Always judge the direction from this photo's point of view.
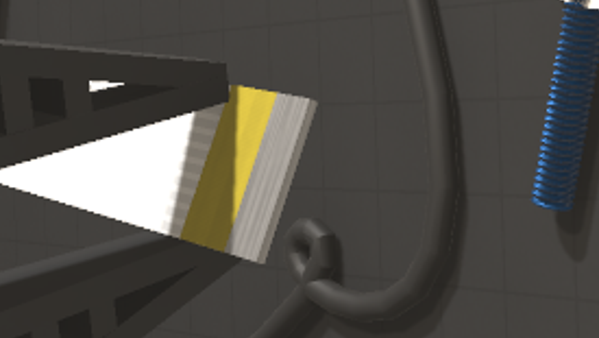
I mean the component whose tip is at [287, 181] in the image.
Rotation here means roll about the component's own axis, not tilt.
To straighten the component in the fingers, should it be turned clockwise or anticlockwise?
Anticlockwise
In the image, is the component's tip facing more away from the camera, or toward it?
Toward
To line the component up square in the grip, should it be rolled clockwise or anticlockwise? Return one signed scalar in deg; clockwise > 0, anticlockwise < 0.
-30.5
